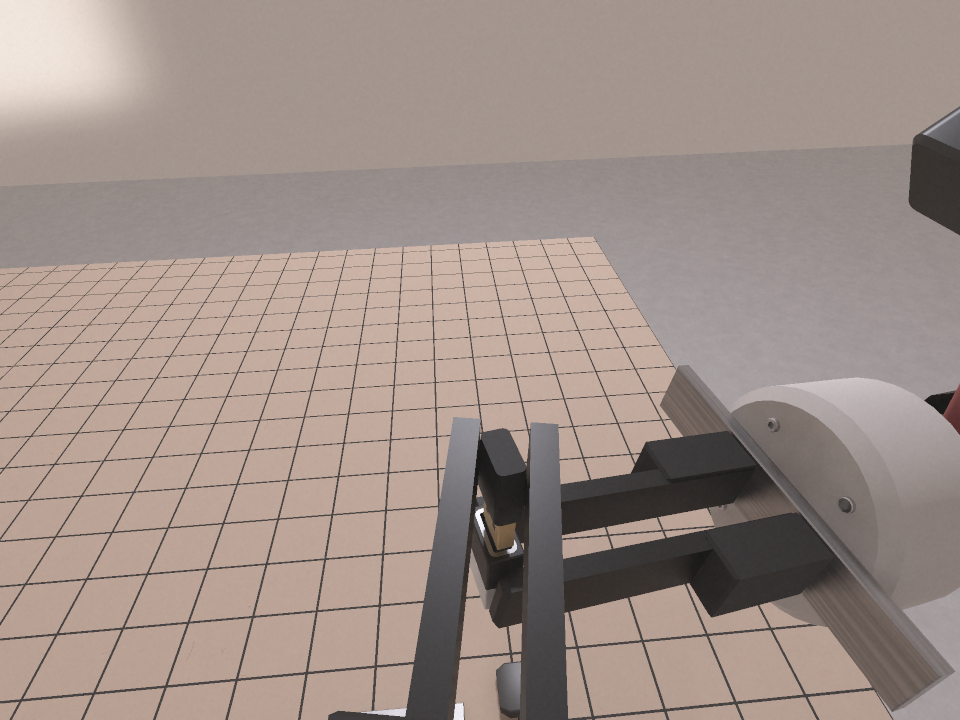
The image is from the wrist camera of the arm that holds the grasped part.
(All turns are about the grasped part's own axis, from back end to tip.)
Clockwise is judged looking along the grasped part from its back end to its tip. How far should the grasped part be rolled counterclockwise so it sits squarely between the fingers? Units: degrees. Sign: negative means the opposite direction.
-22
